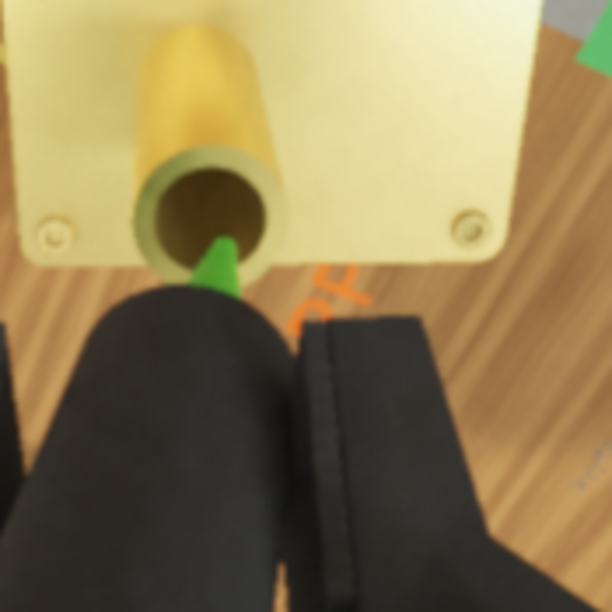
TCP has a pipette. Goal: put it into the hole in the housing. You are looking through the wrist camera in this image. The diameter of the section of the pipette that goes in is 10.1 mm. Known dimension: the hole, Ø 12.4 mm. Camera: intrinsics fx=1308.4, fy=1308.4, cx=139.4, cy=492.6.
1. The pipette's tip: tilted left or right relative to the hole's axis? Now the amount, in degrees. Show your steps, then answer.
Tip at (224, 247)
50 mm back along its center line: (143, 555)
If it were straight, that would be at (261, 558)
The difference has a component of 116.9 px left
At about 15.19 px/mm, that's 116.9 / 15.19 = 7.7 mm
Its back end leans asin(7.7 / 50) = 9° that way, so its tip points right
=> right, 9°
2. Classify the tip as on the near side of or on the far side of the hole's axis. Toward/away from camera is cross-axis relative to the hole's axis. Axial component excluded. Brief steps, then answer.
Tip at (224, 247), hole at (210, 221)
Gap along the axis ≈ 15.0 mm
Pushed straight in, it lands at (218, 189)
Its miss has a component of 30.6 px to the near side
Scale that way ≈ 8.82 px/mm
Offset = 30.6 / 8.82 = 3.5 mm
=> near side
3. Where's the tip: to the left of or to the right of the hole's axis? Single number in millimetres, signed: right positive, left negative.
+1.2
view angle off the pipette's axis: 24°
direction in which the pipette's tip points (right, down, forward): [0.16, -0.56, 0.81]
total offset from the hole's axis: 3.7 mm
